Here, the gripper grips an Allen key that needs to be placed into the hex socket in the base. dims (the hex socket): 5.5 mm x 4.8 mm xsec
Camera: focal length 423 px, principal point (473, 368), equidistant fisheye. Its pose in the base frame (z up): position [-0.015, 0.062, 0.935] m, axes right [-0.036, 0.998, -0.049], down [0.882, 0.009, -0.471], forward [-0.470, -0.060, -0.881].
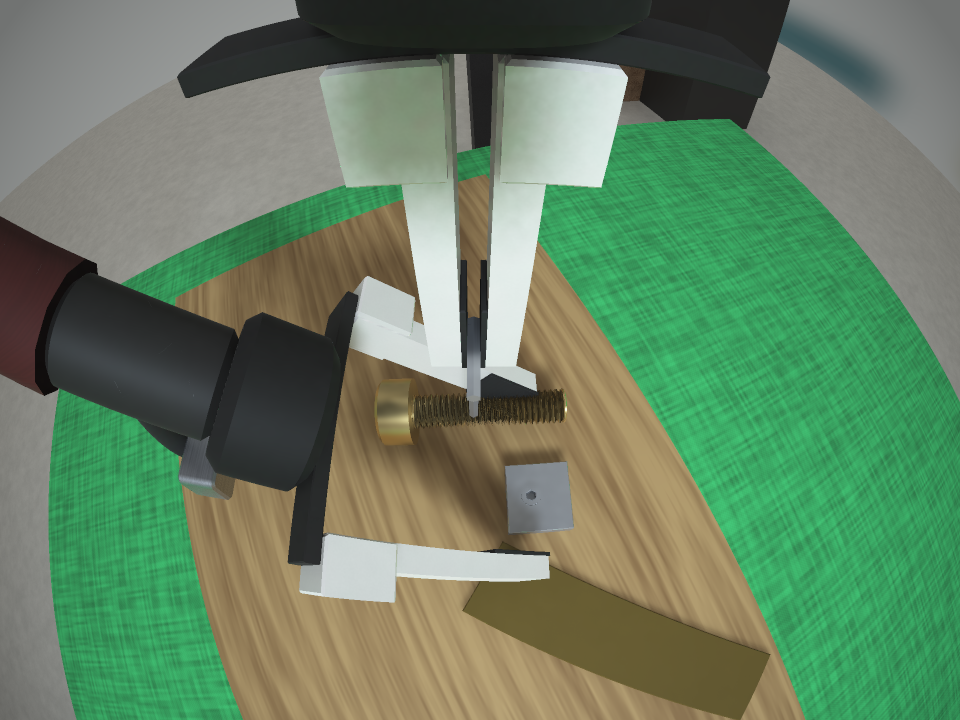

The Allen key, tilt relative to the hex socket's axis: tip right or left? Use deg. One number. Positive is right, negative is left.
-3

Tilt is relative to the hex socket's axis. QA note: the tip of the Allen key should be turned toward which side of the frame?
Right

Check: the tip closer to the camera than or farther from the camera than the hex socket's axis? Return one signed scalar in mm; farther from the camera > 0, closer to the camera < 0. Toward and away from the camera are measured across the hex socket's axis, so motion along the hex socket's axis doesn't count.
38.0

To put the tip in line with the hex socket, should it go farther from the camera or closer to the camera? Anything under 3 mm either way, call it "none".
Closer

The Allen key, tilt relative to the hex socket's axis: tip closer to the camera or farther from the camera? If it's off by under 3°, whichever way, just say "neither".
neither

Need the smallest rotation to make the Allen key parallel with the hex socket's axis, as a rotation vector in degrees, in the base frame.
[3, 1, 0]

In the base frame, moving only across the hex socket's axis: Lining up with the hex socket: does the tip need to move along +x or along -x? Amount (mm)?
39.4 mm +x

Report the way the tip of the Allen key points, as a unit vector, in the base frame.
[0.01, -0.05, -1.00]

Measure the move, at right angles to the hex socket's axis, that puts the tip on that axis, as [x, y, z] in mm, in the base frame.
[39.4, 31.5, 0.0]

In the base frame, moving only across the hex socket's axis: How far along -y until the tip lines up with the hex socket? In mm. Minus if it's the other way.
-31.5

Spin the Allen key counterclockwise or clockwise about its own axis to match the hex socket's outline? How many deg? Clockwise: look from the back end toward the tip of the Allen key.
2° counterclockwise

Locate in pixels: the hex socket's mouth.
(531, 495)

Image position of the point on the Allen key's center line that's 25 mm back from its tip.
(473, 393)

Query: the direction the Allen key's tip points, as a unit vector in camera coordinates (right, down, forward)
[0.00, 0.48, 0.88]

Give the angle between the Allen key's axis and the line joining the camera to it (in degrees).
23

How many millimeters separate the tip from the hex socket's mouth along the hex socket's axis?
Hard to tell when looking along the axis: probably 1 to 26 mm. A look from the side would settle it.

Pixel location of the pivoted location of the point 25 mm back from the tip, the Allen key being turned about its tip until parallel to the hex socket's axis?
(471, 393)

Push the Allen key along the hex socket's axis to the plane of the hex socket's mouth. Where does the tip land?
(475, 426)
